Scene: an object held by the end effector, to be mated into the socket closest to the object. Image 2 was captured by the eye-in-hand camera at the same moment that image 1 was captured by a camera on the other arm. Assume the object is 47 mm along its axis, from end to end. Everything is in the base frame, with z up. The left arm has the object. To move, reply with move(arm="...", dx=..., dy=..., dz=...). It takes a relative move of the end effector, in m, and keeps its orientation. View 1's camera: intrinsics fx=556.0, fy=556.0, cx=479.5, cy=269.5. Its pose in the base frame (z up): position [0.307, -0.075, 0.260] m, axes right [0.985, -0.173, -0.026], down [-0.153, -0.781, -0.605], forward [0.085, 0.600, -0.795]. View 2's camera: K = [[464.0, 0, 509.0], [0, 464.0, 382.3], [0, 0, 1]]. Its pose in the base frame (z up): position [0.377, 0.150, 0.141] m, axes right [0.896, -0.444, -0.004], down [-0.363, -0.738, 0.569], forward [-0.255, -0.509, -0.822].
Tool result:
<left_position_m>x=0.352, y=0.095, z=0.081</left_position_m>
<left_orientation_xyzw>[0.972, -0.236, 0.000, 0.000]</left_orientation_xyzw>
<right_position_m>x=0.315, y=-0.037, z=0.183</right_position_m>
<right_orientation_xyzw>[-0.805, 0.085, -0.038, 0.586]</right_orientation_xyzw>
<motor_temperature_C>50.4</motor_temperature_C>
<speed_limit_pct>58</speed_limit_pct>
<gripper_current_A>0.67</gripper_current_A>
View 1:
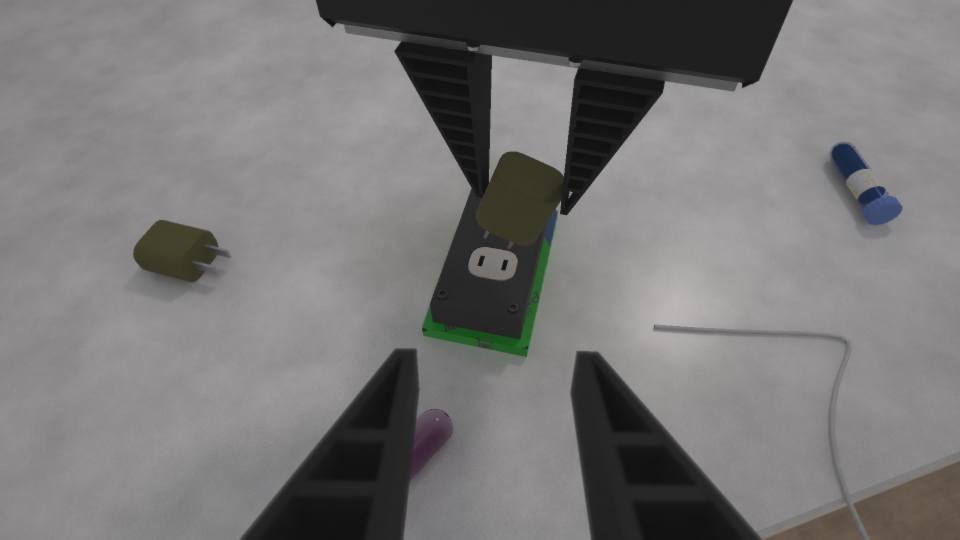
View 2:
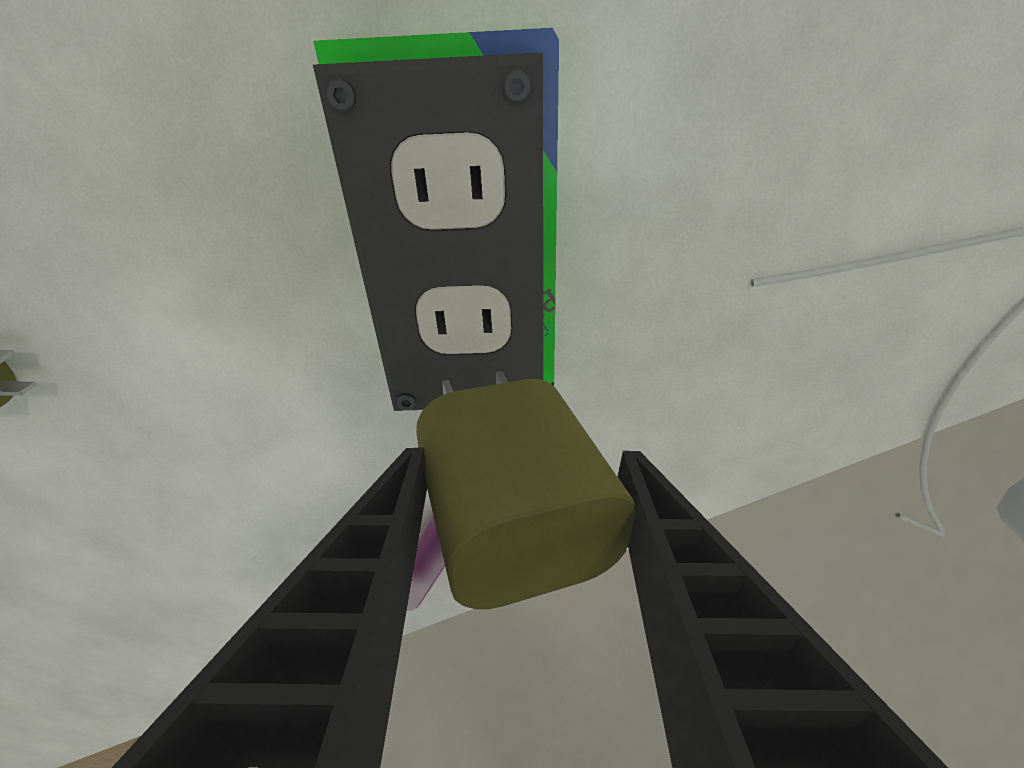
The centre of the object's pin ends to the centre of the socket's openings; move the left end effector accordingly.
move(arm="left", dx=-0.002, dy=0.005, dz=-0.025)
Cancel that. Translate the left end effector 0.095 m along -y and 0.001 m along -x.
move(arm="left", dx=-0.001, dy=-0.095, dz=0.000)
